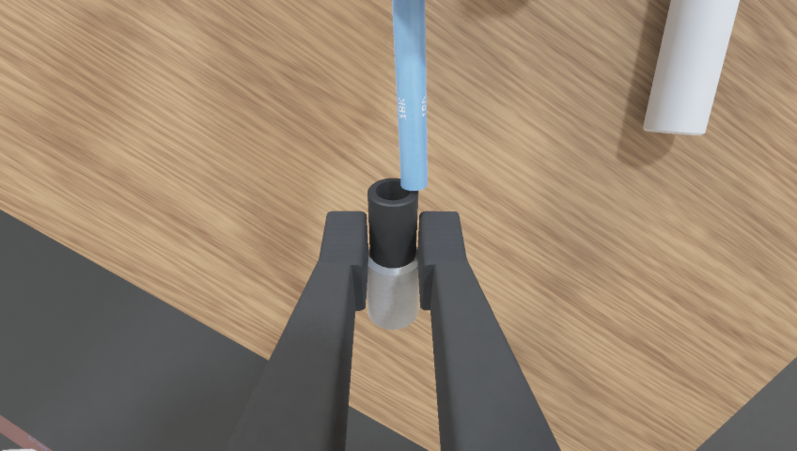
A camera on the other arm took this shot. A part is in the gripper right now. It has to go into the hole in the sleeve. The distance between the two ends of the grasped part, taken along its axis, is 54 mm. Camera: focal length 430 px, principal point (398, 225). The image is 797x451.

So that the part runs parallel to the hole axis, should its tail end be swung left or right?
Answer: right

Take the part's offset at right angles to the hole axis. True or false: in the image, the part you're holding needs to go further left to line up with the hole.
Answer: True

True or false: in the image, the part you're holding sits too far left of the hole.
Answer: False

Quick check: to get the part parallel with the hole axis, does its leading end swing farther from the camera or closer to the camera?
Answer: farther

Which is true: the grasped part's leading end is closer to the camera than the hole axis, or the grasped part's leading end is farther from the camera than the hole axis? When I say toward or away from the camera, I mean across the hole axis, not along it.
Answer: farther

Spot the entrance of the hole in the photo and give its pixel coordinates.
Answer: (393, 190)

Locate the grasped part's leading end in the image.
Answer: (414, 184)

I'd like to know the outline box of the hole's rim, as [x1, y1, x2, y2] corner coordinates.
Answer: [375, 181, 410, 200]

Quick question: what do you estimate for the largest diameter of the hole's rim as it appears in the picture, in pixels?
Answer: 35 px

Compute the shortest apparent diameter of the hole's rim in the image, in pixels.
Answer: 19 px

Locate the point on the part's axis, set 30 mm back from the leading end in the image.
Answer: (410, 52)

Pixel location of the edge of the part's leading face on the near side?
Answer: (414, 190)

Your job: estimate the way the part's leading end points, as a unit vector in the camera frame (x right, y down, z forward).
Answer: [0.05, 0.86, 0.52]

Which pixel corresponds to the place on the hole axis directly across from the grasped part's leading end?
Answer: (393, 186)

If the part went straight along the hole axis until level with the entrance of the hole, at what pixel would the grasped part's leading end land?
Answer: (414, 188)

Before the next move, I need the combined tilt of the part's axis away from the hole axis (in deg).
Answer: 7°
